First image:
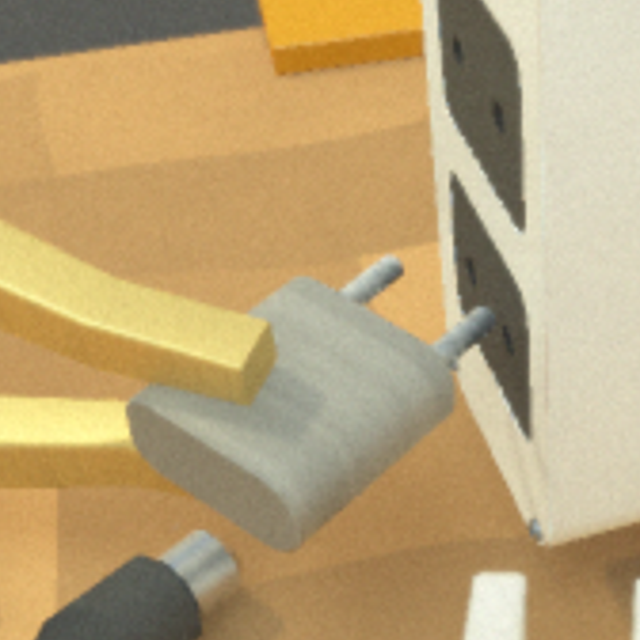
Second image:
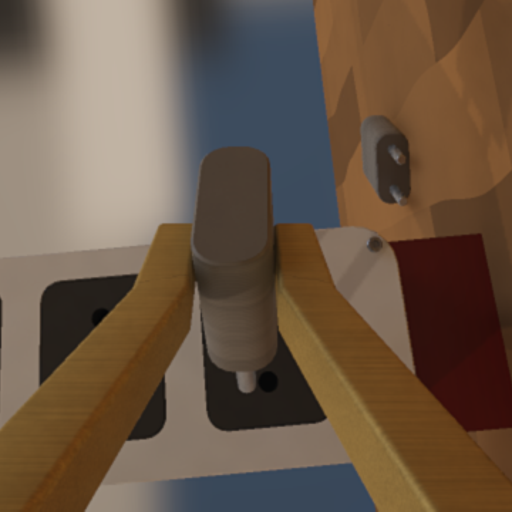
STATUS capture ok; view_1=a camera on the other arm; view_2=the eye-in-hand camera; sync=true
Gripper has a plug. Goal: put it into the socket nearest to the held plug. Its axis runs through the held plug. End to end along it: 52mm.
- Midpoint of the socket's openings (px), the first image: (489, 305)
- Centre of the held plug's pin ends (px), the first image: (440, 289)
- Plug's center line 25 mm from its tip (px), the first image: (336, 374)
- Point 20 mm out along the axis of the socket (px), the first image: (370, 333)
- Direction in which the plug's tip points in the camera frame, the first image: [0.59, -0.55, 0.60]
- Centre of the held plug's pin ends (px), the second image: (248, 349)
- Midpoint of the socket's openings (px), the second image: (264, 341)
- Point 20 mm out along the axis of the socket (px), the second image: (265, 340)
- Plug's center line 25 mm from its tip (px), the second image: (241, 283)
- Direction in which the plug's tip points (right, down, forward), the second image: [0.07, 0.81, 0.58]
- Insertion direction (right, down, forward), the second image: [0.02, 0.35, 0.93]
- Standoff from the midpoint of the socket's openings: 8 mm
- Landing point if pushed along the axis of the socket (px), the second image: (248, 349)
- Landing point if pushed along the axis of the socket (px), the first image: (485, 279)

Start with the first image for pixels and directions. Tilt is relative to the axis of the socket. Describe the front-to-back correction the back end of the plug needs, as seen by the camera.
Leaning away from the camera

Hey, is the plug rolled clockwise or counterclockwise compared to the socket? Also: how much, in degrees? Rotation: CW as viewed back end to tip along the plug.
5 deg clockwise

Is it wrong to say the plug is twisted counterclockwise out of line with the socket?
Yes

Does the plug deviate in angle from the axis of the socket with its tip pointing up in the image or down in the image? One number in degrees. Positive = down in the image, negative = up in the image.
-21

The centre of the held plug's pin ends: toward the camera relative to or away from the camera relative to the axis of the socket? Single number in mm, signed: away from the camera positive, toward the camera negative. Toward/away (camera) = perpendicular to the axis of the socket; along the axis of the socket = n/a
-2
